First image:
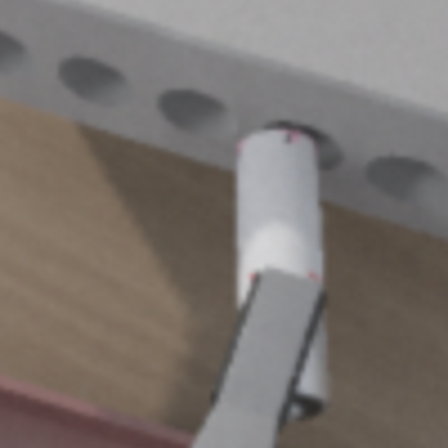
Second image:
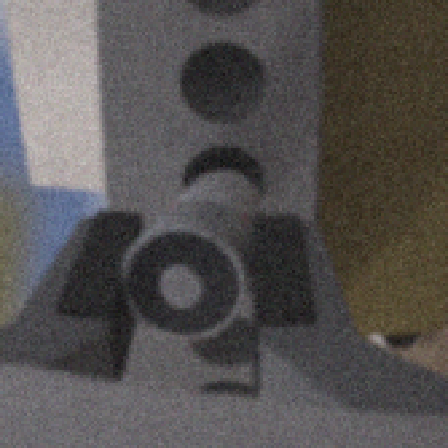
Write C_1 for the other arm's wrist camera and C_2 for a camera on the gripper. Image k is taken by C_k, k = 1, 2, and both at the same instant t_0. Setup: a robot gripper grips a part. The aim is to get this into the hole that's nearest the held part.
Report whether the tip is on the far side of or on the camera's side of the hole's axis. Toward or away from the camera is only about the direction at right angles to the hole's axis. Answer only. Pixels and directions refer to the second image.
far side

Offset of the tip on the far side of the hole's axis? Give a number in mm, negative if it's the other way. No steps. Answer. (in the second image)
4.1

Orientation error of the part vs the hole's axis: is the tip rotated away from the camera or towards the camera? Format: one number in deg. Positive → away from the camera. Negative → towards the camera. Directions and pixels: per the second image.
18

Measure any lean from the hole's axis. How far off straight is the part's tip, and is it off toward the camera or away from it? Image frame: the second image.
18°, away from the camera

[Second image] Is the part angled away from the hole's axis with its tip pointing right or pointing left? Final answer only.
right

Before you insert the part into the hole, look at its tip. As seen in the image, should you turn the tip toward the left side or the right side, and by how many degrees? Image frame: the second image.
The left side, 5 degrees

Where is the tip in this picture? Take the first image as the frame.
(275, 149)

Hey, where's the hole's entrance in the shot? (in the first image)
(300, 146)

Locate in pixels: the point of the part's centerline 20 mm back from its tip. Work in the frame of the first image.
(279, 247)

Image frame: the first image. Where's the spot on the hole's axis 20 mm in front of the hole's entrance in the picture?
(268, 240)

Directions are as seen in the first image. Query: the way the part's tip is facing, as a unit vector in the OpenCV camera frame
[0.03, -0.89, 0.45]

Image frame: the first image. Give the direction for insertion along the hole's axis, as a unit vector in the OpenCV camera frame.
[0.35, -0.86, 0.37]

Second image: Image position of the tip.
(223, 207)

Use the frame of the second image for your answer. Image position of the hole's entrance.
(224, 182)

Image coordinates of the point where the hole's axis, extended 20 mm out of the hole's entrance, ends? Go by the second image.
(220, 238)

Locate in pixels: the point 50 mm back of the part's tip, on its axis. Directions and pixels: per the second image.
(182, 284)

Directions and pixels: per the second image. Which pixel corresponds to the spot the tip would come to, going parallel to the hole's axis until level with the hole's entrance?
(223, 201)

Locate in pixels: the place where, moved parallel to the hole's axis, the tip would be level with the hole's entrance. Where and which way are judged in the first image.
(279, 139)
